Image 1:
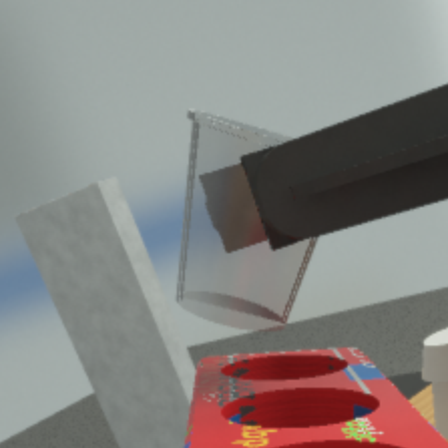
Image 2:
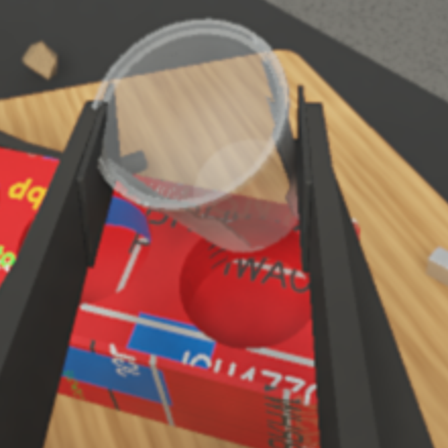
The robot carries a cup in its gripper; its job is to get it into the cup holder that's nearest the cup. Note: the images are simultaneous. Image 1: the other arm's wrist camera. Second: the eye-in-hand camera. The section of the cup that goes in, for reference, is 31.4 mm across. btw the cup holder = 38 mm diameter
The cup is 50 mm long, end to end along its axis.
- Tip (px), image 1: (231, 311)
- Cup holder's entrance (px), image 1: (285, 366)
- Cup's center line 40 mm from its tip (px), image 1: (264, 171)
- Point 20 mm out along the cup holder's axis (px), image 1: (281, 299)
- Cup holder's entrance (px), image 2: (250, 279)
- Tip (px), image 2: (247, 192)
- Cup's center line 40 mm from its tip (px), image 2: (199, 127)
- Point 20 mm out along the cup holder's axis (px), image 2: (245, 236)
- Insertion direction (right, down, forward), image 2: [0.08, 0.74, 0.67]
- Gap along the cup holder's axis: 17.6 mm
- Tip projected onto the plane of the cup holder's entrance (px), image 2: (251, 230)
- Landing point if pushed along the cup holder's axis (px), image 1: (236, 372)
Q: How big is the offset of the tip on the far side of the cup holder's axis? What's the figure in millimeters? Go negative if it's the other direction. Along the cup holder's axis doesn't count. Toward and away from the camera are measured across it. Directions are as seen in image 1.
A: -4.1
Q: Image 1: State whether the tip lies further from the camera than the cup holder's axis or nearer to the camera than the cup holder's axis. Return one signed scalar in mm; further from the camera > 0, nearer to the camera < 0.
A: -4.1
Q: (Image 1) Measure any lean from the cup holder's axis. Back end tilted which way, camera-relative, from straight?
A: Toward the camera.
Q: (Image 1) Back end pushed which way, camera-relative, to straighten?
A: Away from the camera.
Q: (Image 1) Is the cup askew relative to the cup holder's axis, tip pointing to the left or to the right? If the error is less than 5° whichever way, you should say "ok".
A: Left
